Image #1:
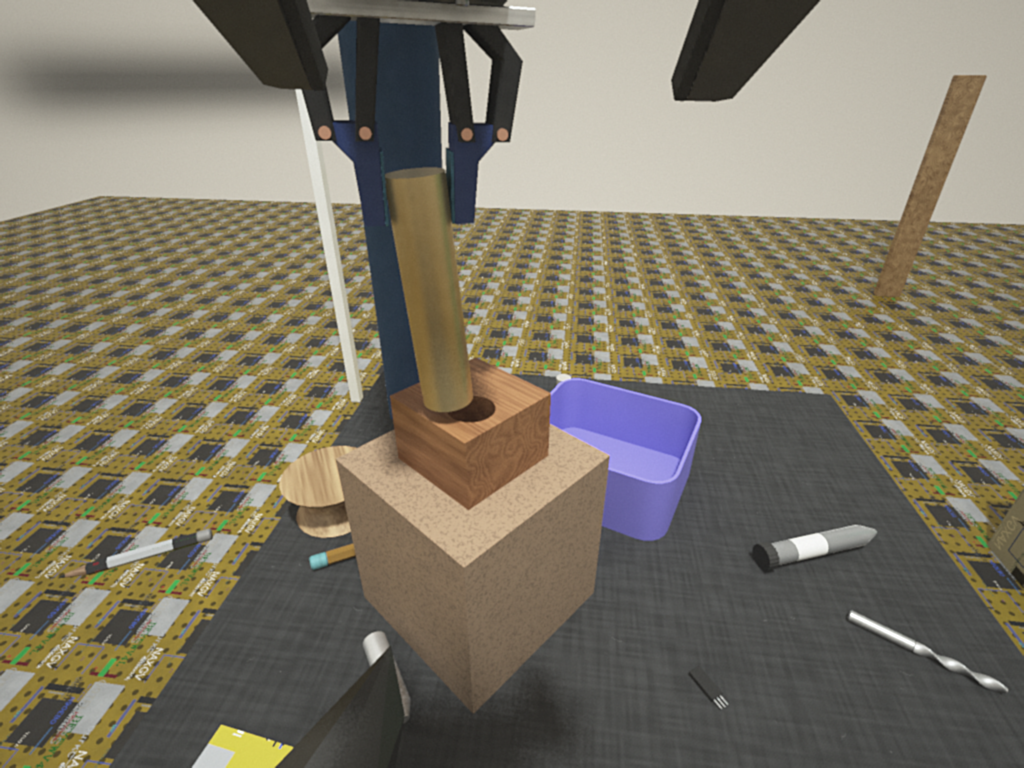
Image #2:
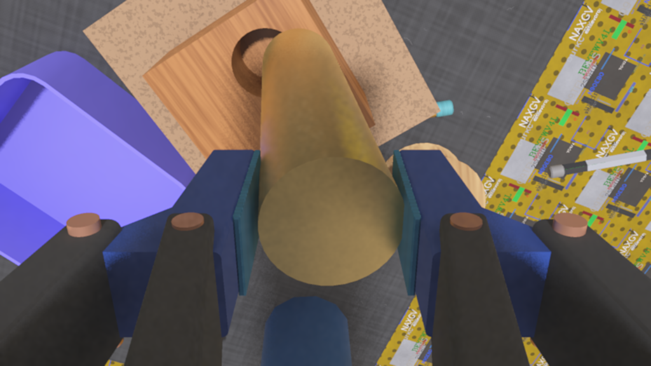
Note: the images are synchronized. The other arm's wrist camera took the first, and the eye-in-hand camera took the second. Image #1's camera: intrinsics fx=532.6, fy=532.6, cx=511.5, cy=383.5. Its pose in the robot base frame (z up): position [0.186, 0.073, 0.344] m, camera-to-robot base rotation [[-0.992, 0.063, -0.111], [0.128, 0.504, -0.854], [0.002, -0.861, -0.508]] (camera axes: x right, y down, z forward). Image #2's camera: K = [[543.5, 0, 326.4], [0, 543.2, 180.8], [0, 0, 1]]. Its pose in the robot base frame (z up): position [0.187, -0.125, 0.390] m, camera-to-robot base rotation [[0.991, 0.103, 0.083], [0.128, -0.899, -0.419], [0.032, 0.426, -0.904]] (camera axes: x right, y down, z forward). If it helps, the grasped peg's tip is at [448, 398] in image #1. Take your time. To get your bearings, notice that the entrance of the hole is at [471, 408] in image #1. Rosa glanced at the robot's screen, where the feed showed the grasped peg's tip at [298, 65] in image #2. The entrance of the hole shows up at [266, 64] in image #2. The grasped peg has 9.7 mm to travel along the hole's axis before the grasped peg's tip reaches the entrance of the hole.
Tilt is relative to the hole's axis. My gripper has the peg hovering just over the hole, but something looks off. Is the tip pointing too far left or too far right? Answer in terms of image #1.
Too far right.

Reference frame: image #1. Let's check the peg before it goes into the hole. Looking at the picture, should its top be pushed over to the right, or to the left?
Right

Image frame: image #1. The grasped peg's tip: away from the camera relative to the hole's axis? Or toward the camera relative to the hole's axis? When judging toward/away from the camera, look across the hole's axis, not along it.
toward

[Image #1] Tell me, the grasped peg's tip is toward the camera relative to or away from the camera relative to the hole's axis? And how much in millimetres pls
toward, 3.4 mm

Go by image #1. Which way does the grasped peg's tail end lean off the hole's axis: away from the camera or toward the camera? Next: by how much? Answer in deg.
0°

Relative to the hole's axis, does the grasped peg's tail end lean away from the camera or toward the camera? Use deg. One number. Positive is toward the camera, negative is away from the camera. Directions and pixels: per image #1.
0

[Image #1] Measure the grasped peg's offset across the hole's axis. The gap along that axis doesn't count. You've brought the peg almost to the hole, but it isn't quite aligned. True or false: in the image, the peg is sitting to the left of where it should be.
True

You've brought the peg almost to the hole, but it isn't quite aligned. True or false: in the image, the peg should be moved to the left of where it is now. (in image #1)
False

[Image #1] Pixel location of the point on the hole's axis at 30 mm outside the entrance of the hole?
[469, 360]

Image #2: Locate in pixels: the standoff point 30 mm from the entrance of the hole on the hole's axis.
[260, 84]

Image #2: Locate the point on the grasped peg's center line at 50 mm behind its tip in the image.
[308, 109]

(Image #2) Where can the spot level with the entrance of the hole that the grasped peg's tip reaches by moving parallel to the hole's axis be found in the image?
[299, 59]

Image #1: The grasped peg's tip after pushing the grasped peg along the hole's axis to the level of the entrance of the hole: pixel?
[449, 413]

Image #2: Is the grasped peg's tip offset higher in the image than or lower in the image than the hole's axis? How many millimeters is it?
higher, 1.7 mm

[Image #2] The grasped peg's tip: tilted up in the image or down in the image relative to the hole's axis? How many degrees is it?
up, 1°
